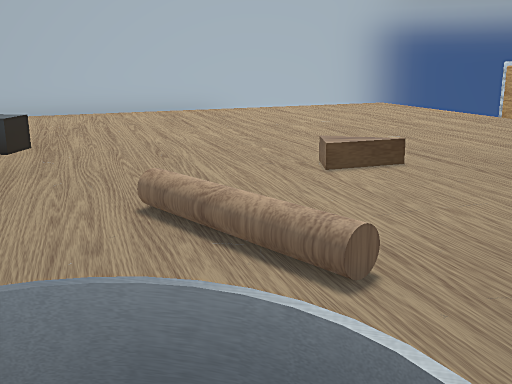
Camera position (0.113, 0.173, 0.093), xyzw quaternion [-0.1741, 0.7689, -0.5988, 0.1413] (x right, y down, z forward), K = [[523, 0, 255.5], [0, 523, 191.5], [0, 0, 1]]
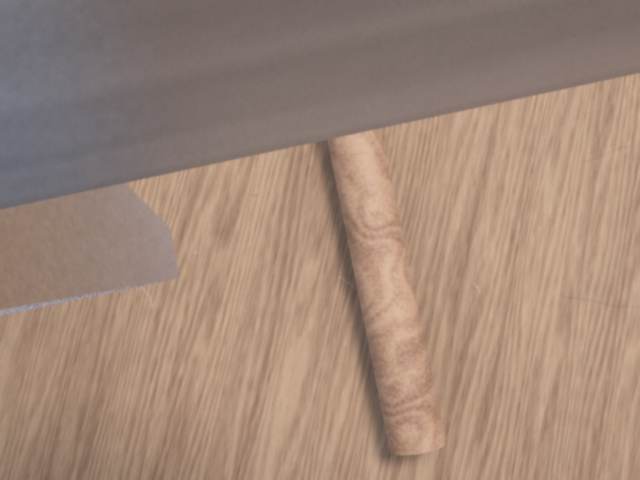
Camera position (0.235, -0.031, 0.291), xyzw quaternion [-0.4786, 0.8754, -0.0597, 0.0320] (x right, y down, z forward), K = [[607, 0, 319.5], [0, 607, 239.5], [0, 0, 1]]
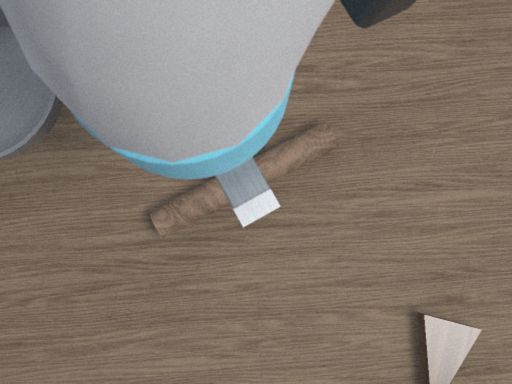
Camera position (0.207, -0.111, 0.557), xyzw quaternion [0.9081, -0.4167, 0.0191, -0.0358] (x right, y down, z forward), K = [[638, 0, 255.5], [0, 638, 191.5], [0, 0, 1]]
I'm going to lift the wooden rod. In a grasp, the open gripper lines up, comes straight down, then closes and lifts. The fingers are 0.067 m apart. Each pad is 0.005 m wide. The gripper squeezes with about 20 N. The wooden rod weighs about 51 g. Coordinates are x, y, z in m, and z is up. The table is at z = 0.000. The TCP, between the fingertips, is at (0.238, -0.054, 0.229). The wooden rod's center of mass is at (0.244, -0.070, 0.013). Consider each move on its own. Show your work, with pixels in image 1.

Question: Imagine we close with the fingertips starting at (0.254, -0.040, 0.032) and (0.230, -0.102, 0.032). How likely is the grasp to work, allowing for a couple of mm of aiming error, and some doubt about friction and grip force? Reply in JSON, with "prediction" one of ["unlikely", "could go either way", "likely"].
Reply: Open fingertips: (189, 189) and (282, 169)
Their height above the table: 0.032 m
Way in: clear.
Between the pads: nothing. They close 0.006 m short of it.
Answer: {"prediction": "unlikely"}

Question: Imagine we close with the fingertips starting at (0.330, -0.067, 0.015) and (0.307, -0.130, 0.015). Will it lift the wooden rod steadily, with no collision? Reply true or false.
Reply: Open fingertips: (109, 193) and (196, 176)
Their height above the table: 0.015 m
Way in: clear.
The fingers overlap it by 0.011 m from their tips.
Width at the pads: 0.024 m
Once gripped, the pads press on it about 5° from head-on.
Weight: about 51 g
Center of mass: (236, 212), 0.081 m horizontally from the middle of where it's gripped
The pads can hold that.
Answer: true
